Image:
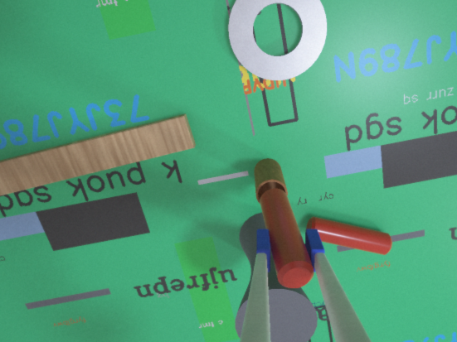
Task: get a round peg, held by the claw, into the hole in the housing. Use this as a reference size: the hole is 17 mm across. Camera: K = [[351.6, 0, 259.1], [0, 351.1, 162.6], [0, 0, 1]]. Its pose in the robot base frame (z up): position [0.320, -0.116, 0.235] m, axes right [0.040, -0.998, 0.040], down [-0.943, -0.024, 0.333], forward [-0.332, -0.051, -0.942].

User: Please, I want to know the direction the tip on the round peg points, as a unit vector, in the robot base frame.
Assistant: [0.15, 0.10, -0.98]

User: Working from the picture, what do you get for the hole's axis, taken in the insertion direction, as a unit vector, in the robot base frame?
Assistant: [0.00, 0.00, -1.00]

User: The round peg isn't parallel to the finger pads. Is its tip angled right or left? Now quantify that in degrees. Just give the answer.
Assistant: Left, 7°

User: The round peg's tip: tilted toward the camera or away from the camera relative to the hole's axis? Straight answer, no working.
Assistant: Toward

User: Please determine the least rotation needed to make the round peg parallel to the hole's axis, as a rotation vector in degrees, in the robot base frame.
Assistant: [-6, 9, 0]

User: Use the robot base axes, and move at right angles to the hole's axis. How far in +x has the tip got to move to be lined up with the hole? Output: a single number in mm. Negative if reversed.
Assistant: 0.7

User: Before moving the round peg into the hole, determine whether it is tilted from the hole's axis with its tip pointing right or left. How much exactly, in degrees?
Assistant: Left, 4°

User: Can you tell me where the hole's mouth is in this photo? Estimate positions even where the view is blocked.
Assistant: [271, 194]

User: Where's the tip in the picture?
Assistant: [273, 198]

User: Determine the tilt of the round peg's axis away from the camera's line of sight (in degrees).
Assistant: 36°

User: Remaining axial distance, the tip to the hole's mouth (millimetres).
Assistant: 4.1 mm

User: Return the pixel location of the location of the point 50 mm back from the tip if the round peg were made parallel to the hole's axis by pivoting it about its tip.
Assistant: [281, 244]

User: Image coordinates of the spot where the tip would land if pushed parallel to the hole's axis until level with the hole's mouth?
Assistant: [272, 195]
